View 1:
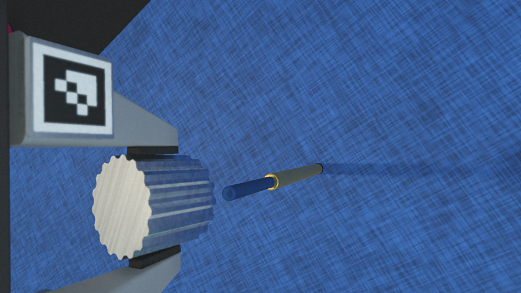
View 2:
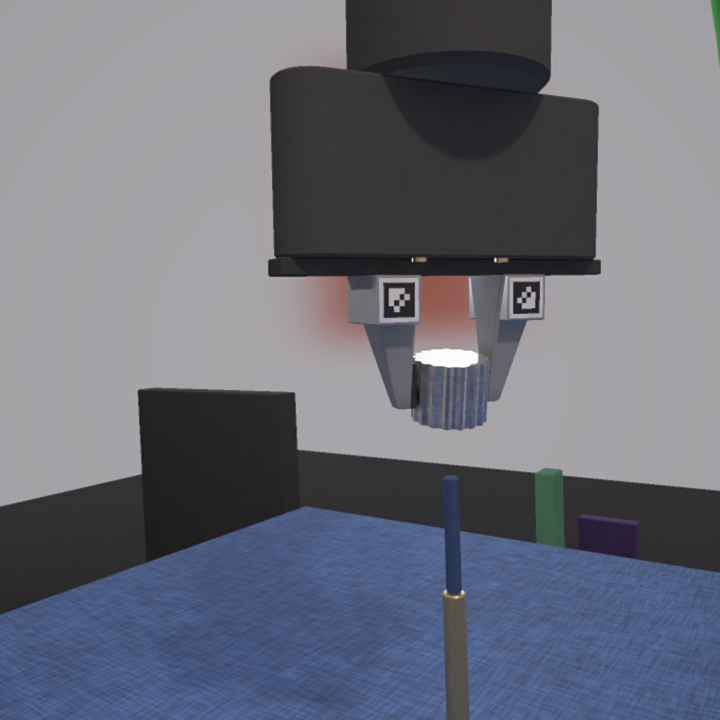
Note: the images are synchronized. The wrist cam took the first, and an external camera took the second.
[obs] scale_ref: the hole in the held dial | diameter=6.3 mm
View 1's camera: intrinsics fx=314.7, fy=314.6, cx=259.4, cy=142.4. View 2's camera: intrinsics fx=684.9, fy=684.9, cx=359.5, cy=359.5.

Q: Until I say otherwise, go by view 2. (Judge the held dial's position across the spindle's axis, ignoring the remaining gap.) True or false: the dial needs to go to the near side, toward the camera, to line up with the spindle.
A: False
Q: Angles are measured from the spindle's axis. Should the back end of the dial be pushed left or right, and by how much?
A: Left, 4°
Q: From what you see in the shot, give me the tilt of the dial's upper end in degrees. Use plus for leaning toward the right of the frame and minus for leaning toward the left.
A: 4°
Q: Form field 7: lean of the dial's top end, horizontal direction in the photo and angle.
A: Right, 4°
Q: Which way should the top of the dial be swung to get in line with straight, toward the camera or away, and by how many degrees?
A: Away from the camera, 11°
